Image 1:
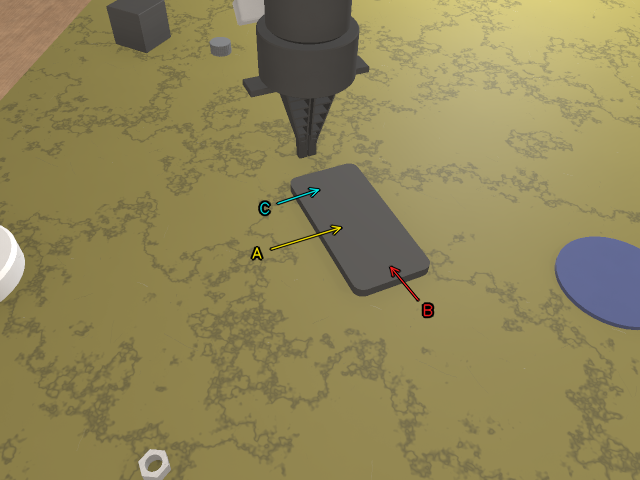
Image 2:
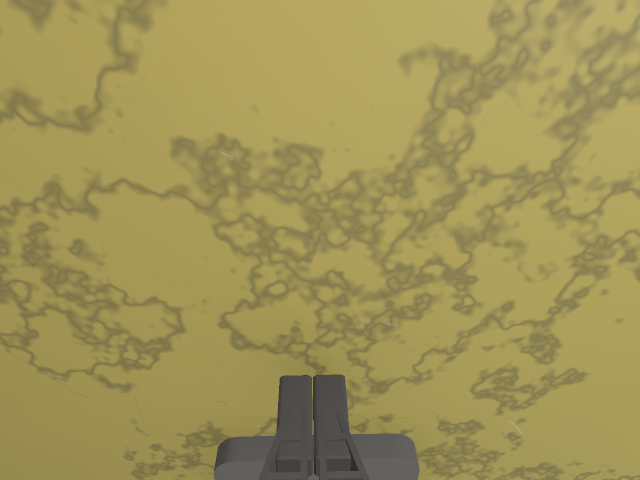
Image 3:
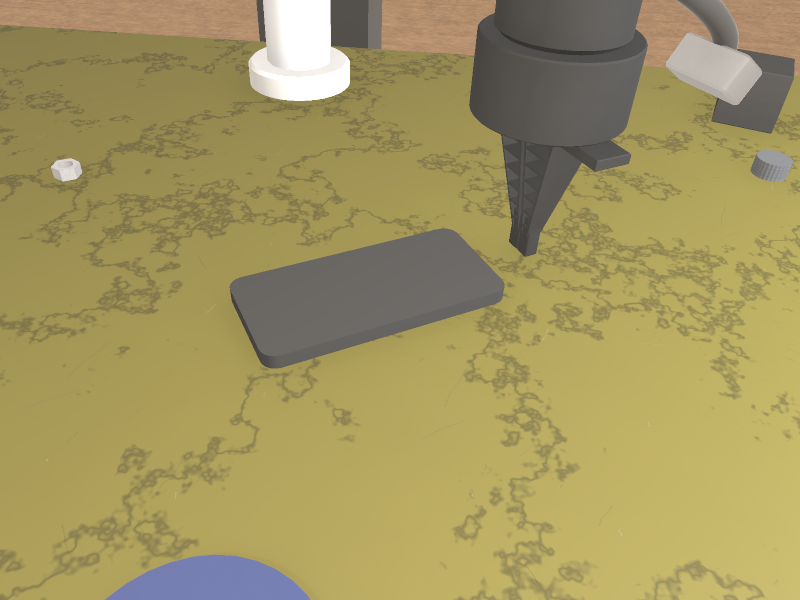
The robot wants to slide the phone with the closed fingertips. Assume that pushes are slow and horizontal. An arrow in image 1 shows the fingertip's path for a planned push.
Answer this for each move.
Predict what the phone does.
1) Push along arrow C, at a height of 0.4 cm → It slides, and turns clockwise by about 20° (seen from above).
